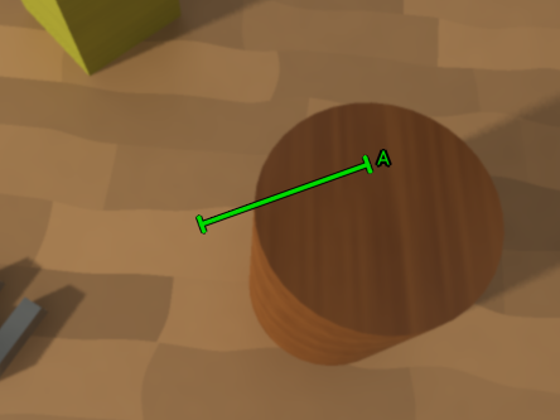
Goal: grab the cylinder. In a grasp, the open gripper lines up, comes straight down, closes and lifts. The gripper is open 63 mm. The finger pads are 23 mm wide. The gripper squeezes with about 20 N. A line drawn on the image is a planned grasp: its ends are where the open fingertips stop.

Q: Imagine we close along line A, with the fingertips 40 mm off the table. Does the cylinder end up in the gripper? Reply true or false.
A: false
